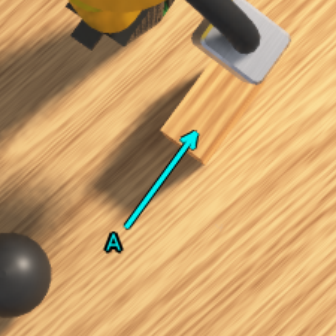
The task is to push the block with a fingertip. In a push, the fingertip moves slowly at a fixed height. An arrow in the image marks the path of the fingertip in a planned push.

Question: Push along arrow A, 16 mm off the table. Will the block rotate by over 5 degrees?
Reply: No.
